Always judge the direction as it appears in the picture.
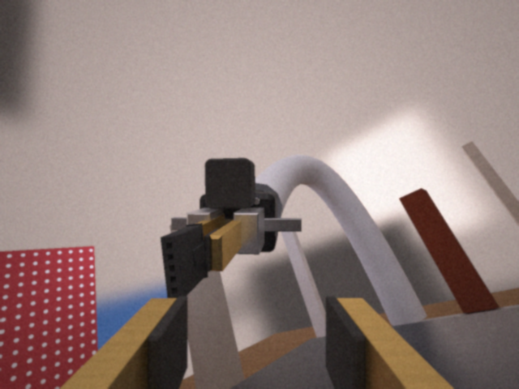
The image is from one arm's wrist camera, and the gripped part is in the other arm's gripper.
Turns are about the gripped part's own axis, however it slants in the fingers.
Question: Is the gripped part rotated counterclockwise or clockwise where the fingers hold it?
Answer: counterclockwise
